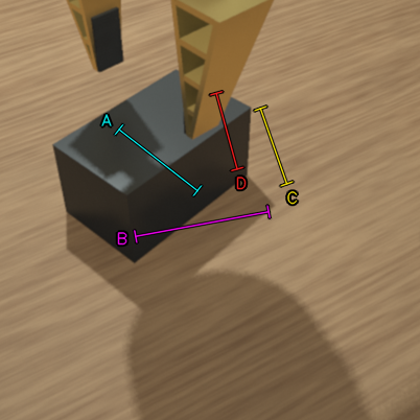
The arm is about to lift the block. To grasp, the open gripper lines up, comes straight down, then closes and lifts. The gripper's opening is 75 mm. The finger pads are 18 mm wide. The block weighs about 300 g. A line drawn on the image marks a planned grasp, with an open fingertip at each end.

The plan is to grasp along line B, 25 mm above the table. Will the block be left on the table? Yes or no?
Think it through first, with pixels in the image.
Open fingertips: (135, 236) and (268, 211)
Way in: a finger hits the block at (129, 193).
Answer: Yes
